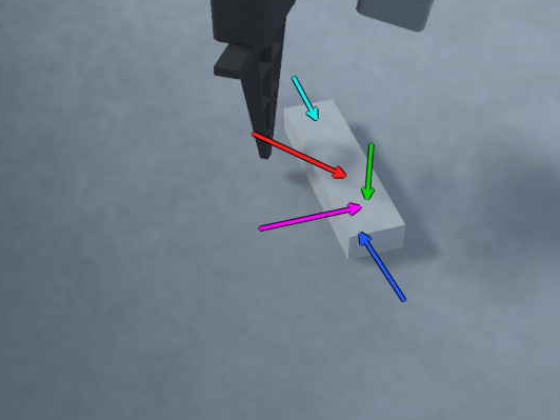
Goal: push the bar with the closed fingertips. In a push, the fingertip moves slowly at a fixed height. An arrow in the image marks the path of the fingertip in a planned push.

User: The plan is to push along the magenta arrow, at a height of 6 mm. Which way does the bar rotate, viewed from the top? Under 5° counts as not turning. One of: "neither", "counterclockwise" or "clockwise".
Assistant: counterclockwise
